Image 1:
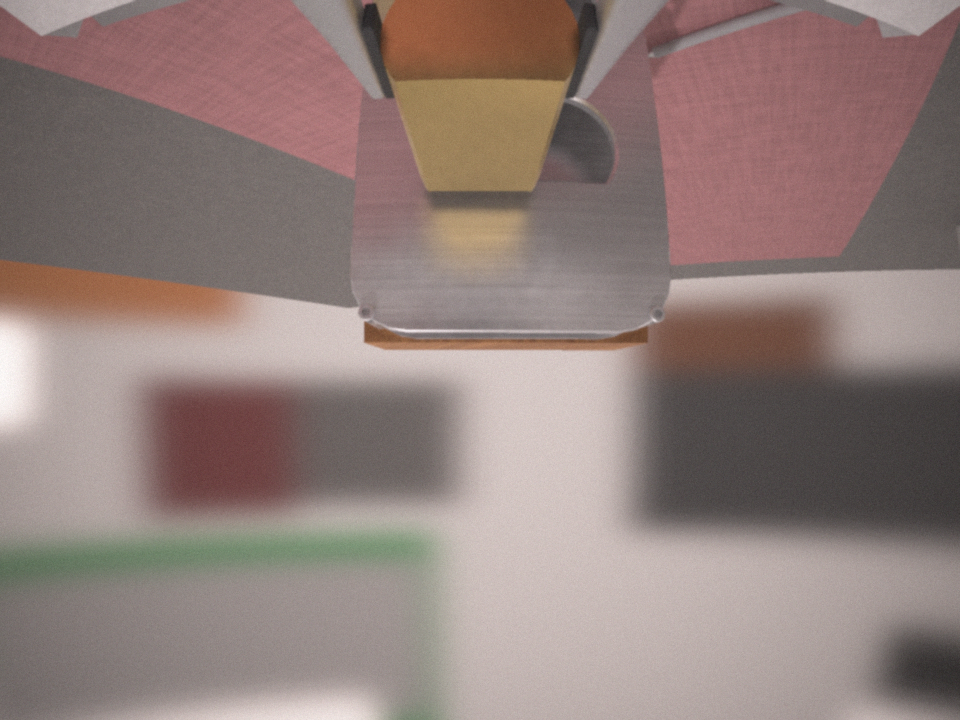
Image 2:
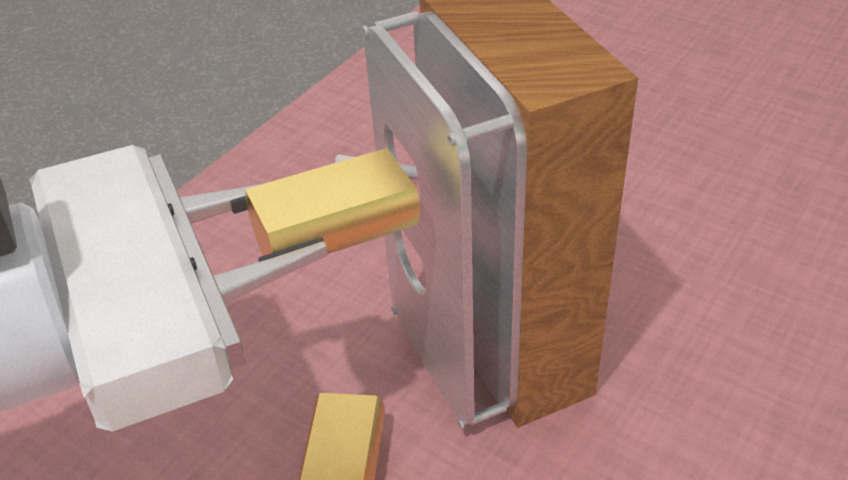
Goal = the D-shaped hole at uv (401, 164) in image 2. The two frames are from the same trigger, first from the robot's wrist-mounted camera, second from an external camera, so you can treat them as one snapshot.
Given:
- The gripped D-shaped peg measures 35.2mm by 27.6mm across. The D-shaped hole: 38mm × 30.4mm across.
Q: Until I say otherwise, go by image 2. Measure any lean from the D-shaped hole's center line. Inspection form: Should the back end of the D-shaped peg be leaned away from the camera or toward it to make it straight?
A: The back end should be leaned 2° away from the camera.

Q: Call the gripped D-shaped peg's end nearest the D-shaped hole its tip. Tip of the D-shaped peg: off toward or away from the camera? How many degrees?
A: Away, 2°

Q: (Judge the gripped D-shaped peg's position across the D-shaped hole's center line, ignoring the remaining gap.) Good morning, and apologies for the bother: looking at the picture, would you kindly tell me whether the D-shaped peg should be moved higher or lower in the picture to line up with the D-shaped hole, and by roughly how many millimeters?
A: Higher, by 8.8 mm

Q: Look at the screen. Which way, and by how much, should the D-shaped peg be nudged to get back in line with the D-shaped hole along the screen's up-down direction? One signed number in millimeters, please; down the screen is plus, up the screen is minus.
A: -8.8 mm

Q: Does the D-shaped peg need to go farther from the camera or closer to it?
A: Farther from the camera, by 23.5 mm.
